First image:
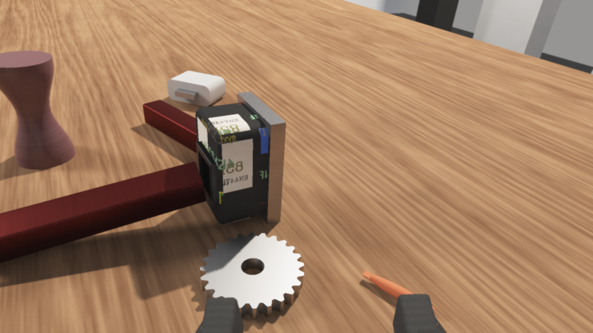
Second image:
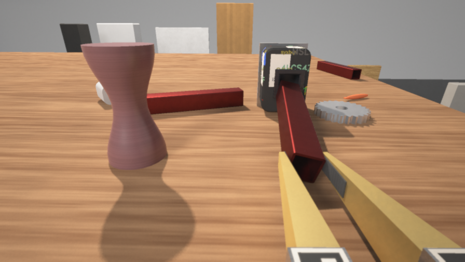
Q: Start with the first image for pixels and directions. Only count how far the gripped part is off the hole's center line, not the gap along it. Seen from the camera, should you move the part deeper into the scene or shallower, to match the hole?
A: Shallower
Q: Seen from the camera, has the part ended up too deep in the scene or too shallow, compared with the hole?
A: Too deep
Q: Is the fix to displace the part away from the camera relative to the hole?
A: No
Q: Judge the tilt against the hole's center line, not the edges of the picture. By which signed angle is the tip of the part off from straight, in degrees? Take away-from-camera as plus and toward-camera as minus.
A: -8°
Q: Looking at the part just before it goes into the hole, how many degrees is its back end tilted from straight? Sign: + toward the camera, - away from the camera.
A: -8°
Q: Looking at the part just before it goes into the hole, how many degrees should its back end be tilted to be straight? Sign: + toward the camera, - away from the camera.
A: +8°
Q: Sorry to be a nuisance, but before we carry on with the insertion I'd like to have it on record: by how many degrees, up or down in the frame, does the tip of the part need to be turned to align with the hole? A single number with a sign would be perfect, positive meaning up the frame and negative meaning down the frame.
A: -4°
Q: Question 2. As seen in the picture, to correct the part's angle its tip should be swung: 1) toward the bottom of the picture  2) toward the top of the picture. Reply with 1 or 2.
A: 1
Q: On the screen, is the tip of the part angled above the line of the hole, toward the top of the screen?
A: Yes
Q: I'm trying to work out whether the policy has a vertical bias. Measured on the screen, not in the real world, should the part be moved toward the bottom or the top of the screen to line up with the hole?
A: Top
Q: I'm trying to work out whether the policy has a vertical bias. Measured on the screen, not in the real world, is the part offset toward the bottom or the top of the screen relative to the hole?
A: Bottom
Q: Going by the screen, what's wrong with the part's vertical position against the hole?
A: It's low
